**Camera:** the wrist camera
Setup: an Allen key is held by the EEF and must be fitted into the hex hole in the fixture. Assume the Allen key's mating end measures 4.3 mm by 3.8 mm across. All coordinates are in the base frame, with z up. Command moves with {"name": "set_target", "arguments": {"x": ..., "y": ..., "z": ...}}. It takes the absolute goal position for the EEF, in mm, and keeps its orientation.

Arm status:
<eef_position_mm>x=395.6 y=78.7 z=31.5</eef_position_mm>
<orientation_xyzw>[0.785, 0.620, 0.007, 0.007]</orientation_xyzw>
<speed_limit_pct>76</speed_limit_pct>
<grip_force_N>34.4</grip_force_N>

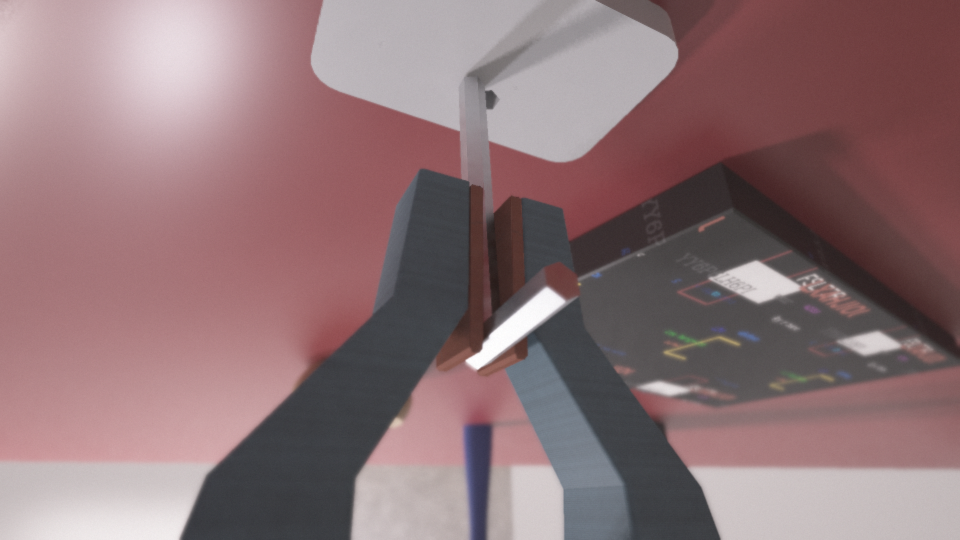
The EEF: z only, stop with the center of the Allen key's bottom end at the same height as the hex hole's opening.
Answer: {"name": "set_target", "arguments": {"x": 395.6, "y": 78.7, "z": 31.2}}
